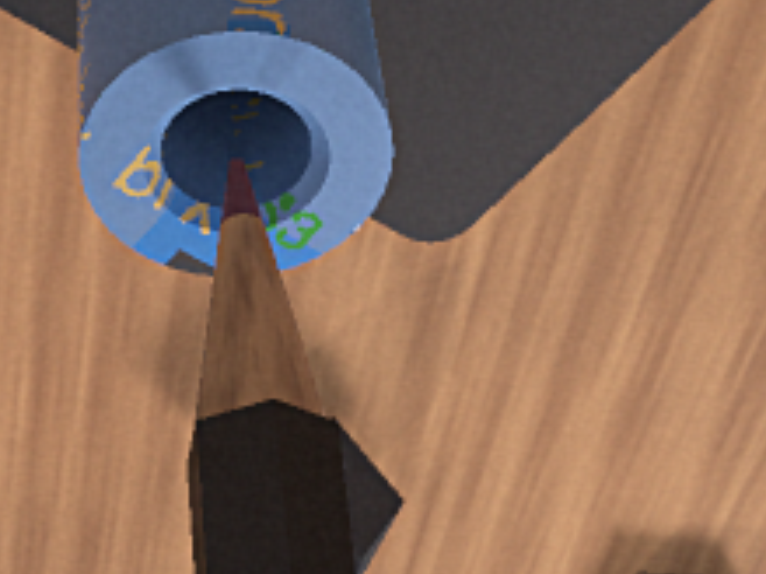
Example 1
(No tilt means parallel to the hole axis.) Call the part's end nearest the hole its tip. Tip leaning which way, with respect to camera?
Toward the camera.
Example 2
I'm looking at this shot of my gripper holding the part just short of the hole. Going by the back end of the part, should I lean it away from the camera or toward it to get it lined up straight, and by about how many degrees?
Toward the camera, 10°
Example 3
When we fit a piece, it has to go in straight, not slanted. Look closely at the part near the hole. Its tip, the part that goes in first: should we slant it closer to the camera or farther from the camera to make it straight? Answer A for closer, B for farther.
B
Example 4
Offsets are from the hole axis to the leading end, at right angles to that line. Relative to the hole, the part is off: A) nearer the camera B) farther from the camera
A
